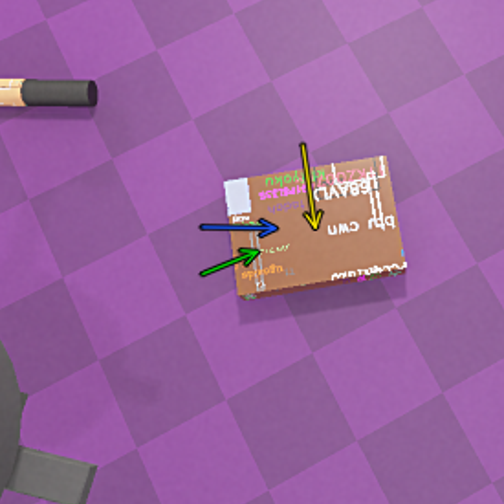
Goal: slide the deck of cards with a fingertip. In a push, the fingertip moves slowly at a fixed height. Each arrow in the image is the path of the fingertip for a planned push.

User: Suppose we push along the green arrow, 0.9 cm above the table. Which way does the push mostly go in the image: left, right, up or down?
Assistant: right

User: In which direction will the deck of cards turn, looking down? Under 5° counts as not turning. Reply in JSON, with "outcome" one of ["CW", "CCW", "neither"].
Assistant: {"outcome": "neither"}
